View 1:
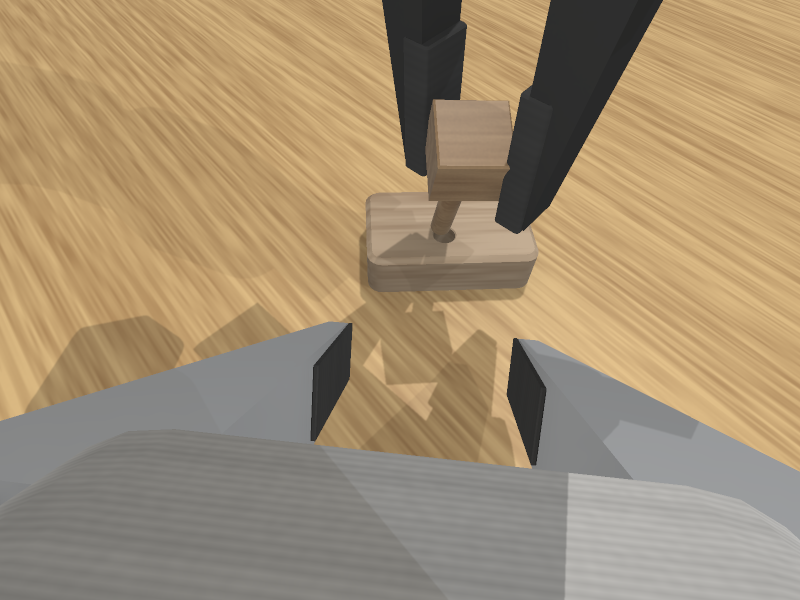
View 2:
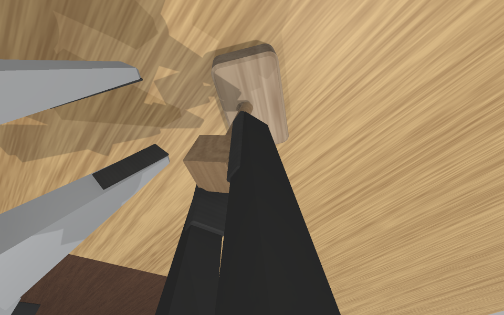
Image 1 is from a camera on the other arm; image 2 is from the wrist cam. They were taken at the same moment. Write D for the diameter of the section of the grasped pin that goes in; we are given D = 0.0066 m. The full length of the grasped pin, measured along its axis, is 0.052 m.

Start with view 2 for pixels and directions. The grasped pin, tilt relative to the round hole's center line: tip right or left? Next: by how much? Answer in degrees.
20 degrees right

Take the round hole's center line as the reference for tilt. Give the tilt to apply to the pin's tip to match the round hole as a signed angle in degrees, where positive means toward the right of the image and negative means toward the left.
-20°

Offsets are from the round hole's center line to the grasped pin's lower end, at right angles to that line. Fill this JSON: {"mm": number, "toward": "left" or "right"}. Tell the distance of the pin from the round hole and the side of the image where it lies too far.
{"mm": 2.4, "toward": "right"}

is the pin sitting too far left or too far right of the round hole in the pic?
too far right

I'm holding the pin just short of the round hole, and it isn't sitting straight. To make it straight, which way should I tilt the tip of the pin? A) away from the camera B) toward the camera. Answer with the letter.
A

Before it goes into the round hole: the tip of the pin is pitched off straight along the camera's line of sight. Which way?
Toward the lens

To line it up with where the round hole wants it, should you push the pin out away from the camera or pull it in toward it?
Push out

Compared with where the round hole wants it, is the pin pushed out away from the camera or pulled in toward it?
Pulled in
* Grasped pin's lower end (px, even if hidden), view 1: [440, 226]
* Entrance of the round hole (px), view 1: [444, 234]
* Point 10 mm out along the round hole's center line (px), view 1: [447, 212]
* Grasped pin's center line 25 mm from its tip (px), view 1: [453, 189]
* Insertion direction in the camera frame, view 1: [-0.03, 0.59, 0.80]
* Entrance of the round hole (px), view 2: [243, 108]
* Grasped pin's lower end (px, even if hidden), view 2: [247, 106]
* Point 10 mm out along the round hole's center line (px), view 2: [244, 118]
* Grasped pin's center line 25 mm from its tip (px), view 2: [232, 135]
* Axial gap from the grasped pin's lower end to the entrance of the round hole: 1.1 mm
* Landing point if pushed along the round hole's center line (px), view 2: [247, 105]
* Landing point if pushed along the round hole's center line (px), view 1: [439, 228]
